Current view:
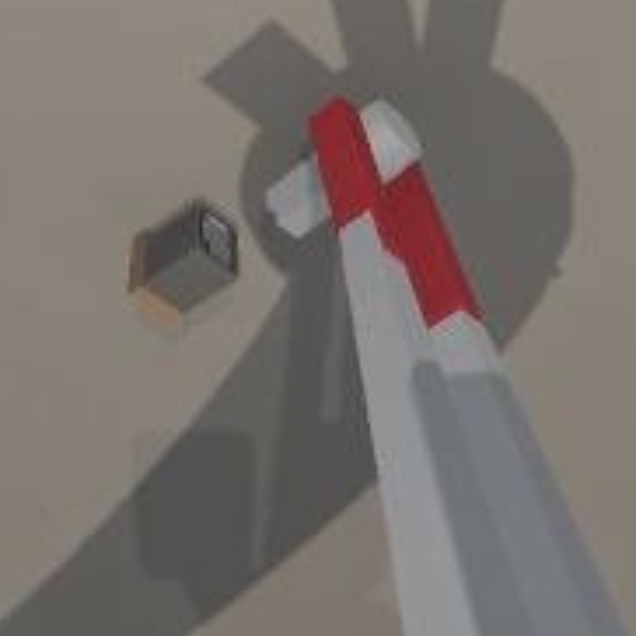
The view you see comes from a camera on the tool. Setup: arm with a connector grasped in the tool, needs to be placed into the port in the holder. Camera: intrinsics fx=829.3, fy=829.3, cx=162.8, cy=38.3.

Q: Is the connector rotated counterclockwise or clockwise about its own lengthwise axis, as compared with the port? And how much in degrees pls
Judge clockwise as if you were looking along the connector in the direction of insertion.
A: Can't tell exactly from this view: somewhere between 17 degrees clockwise and 13 degrees counterclockwise. A closer look or another angle would help.

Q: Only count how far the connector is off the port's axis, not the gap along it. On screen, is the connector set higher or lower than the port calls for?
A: lower
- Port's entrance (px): (219, 240)
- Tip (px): (283, 213)
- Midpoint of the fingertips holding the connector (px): (364, 141)
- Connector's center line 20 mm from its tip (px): (351, 162)
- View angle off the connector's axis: 67 degrees
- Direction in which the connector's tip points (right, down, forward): [-0.68, 0.63, 0.38]
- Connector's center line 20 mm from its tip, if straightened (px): (354, 165)
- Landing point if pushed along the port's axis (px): (225, 251)
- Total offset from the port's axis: 2.9 mm
